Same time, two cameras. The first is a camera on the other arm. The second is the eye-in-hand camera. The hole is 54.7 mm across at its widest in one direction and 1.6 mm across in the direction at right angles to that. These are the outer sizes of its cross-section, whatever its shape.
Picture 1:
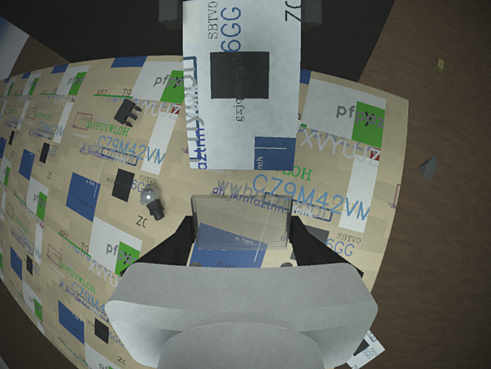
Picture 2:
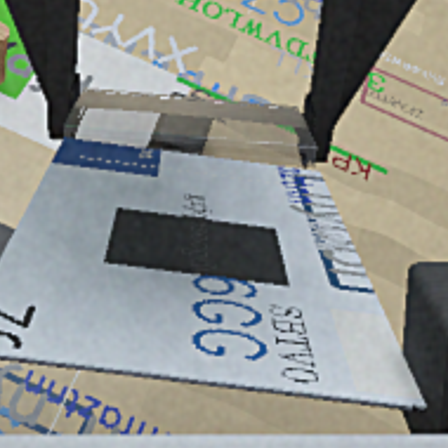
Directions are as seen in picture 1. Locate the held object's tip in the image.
(241, 169)
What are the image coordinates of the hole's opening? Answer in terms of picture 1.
(241, 196)
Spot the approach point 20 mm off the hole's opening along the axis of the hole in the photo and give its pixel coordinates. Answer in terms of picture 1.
(241, 163)
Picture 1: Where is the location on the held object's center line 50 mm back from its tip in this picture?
(241, 69)
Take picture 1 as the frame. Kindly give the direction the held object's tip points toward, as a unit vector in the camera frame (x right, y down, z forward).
[0.00, 0.89, 0.45]
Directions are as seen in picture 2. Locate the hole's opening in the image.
(190, 146)
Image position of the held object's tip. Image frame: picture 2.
(192, 156)
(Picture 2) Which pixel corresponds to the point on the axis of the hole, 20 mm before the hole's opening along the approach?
(189, 174)
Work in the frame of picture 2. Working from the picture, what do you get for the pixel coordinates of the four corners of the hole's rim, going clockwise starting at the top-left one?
(75, 133), (304, 153), (303, 159), (74, 140)
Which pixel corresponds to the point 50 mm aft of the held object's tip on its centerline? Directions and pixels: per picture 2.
(192, 252)
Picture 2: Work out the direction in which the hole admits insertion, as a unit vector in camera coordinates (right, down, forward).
[0.00, -0.28, 0.96]
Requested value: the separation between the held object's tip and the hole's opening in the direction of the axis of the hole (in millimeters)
18.1 mm
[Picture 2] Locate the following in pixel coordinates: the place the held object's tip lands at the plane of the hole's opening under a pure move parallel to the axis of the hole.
(192, 132)
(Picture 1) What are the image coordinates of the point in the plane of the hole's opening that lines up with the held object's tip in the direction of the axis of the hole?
(241, 199)
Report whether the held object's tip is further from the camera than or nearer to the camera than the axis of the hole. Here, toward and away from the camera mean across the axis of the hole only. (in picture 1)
nearer
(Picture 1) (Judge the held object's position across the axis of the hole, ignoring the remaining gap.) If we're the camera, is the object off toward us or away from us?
toward us
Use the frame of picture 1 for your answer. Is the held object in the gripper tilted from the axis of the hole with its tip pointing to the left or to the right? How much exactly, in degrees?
0°
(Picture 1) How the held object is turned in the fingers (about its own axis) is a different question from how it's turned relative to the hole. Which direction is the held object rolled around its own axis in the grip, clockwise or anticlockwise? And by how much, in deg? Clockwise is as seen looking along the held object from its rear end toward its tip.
clockwise, 8°
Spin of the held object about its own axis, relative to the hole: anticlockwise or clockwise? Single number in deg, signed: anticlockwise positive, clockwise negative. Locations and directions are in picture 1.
-3
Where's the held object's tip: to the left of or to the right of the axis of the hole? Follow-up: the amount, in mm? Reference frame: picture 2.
right, 0.5 mm
